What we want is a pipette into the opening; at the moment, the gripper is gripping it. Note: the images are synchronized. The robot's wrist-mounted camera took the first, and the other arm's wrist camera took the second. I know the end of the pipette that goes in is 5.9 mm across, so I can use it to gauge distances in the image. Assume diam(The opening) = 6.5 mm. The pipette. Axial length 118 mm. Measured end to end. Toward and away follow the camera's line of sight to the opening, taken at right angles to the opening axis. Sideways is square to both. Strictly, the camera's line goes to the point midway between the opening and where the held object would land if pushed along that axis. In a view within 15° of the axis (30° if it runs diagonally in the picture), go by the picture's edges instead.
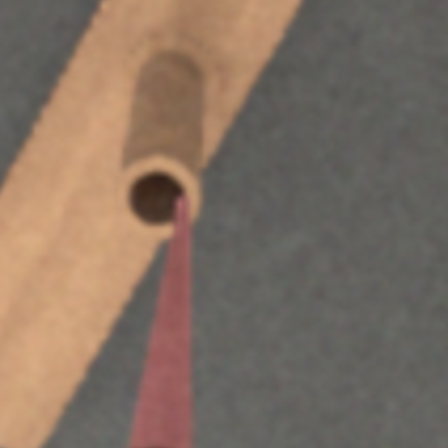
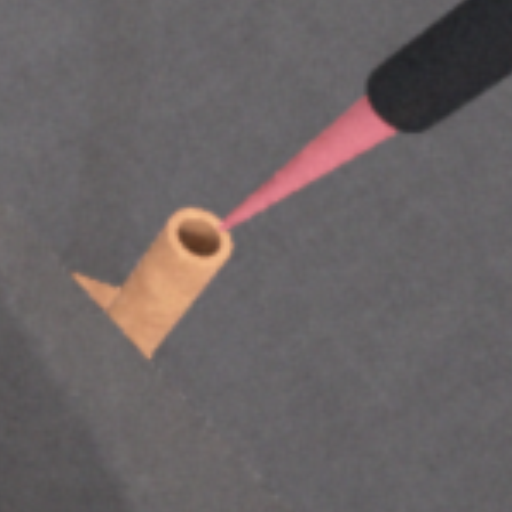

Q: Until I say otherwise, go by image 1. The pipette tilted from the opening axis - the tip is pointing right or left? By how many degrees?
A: 0°
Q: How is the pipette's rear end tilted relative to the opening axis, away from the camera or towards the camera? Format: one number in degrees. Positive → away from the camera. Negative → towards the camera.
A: 11
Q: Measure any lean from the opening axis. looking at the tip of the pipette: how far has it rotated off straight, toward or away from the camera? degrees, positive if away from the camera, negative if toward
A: -11°
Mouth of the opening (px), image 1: (157, 198)
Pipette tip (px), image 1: (184, 199)
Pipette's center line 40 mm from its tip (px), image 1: (165, 397)
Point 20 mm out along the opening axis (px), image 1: (150, 254)
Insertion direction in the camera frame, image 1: [0.05, -0.35, 0.94]
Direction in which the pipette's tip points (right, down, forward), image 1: [0.07, -0.52, 0.85]
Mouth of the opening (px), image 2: (199, 237)
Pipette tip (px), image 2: (221, 227)
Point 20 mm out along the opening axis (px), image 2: (249, 171)
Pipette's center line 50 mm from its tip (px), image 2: (382, 112)
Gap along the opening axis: 2 mm
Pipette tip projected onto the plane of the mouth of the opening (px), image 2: (217, 232)
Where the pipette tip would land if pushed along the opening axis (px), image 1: (184, 195)
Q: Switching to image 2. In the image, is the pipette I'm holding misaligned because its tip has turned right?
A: No
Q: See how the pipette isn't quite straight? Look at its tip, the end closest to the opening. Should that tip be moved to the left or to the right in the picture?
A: Right
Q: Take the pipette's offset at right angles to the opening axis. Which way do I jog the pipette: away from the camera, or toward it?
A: toward
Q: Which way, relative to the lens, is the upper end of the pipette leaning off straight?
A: Toward the lens
